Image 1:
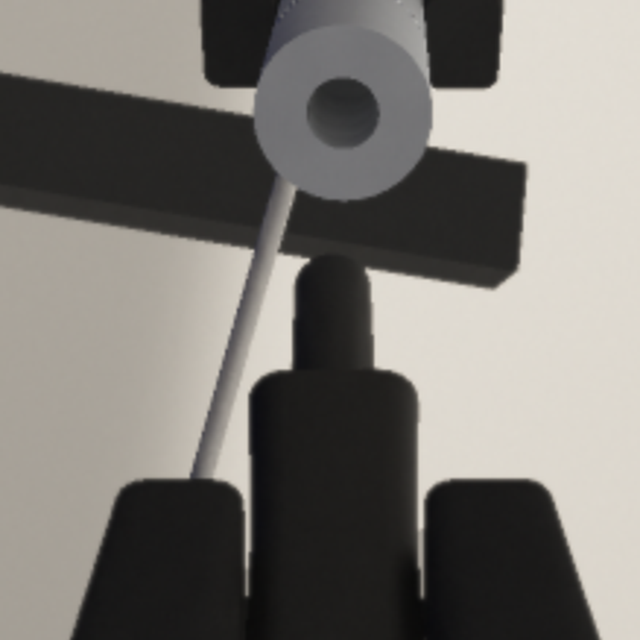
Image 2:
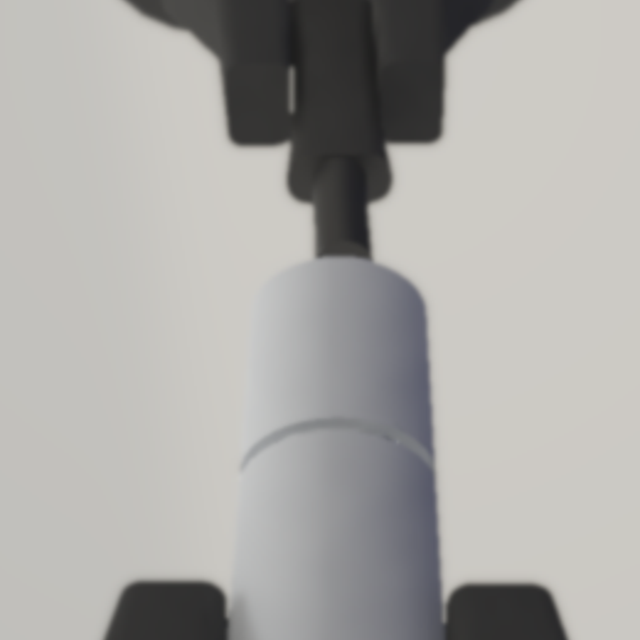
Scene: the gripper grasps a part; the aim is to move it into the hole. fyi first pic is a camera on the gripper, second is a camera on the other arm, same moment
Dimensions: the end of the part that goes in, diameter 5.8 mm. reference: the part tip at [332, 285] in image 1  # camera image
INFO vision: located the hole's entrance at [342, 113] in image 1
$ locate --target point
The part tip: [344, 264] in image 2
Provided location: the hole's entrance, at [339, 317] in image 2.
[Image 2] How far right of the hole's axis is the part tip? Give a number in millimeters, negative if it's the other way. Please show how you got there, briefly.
Tip at [344, 264], hole at [339, 317]
Gap along the axis ≈ 14.1 mm
Pushed straight in, it lands at [343, 384]
Its miss has a component of 4.7 px right
Scale that way ≈ 11.51 px/mm
Offset = 4.7 / 11.51 = 0.4 mm
Answer: 0.4
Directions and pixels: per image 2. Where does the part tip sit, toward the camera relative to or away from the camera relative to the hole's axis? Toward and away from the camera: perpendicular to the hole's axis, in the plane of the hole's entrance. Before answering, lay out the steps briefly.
Image 2: tip at [344, 264], hole at [339, 317]
Image 1: tip at [332, 285], hole at [342, 113]
Let g be the gap along the axis, d the offset away from image 2's camera, and s the offset to the right in image 2
s ≈ 0.4 mm
In image 2 it looks 5.0 mm out along the axis: 0.77 g - 0.64 d = 5.0
In image 1 it looks 12.8 mm out along the axis: 0.29 g + 0.95 d + 0.08 s = 12.8
Solving: g = 14.1 mm, d = 9.1 mm
Answer: away
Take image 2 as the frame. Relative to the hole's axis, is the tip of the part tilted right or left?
right
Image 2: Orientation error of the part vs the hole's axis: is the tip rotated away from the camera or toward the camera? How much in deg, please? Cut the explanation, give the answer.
toward, 11°
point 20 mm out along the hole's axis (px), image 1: [335, 196]
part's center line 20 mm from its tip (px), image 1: [333, 464]
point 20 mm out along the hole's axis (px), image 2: [340, 154]
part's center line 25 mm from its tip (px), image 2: [336, 127]
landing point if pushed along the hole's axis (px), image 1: [337, 218]
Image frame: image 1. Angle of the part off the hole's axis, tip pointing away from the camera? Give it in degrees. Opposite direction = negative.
-10
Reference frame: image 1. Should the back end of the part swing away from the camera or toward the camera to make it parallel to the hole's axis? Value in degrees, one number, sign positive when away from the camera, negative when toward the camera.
-10
